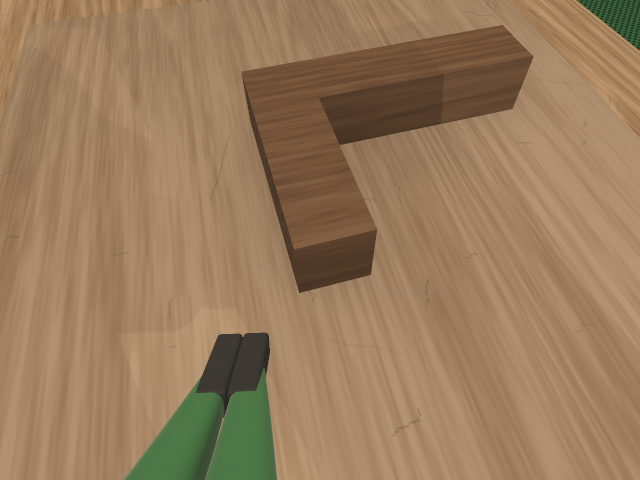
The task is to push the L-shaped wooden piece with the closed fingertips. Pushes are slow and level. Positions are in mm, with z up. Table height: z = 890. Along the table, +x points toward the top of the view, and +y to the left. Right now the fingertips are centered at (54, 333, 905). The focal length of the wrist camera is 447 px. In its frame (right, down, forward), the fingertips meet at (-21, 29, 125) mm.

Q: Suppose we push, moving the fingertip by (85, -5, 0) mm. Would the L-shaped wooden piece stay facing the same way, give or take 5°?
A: Yes.

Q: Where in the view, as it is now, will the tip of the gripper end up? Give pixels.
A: (278, 138)
